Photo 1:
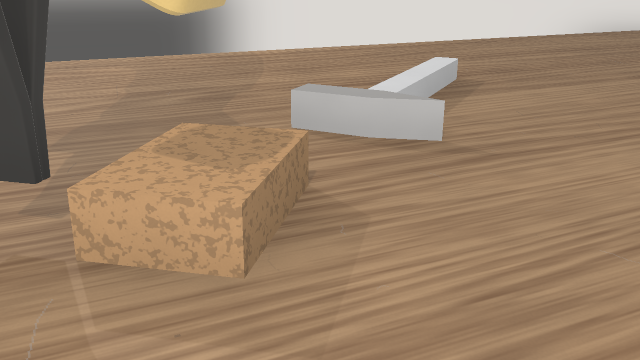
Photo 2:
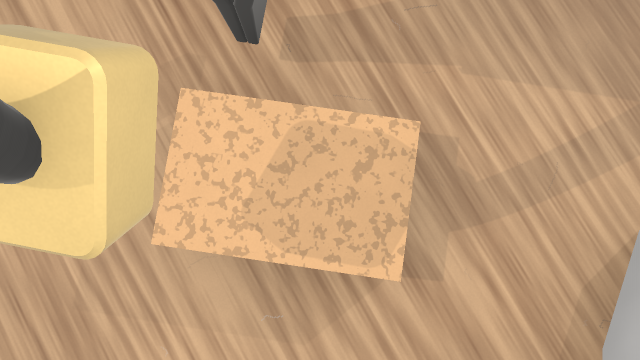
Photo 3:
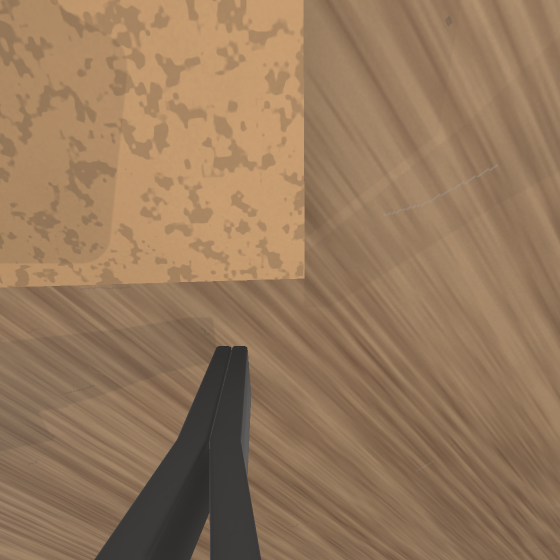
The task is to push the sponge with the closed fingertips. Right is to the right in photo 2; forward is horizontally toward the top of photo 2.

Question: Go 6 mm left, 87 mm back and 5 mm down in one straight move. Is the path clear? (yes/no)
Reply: no
